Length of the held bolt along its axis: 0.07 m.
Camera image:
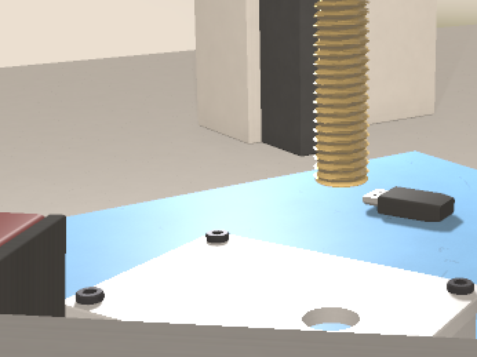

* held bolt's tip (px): (341, 180)
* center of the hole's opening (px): (330, 318)
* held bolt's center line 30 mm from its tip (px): (341, 41)
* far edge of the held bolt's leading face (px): (341, 173)
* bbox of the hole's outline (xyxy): [301, 306, 359, 330]
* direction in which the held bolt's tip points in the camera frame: [-0.01, 0.98, 0.22]
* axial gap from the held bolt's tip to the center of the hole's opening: 32.7 mm
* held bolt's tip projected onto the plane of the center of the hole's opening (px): (341, 321)
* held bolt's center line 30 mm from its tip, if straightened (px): (341, 41)

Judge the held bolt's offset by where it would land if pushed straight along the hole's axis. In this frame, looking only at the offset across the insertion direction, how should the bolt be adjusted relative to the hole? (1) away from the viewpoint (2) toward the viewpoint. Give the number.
1

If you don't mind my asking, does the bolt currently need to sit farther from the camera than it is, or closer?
farther

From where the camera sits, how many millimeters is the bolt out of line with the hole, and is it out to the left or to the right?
2.3 mm, to the right

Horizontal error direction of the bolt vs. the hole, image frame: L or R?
R
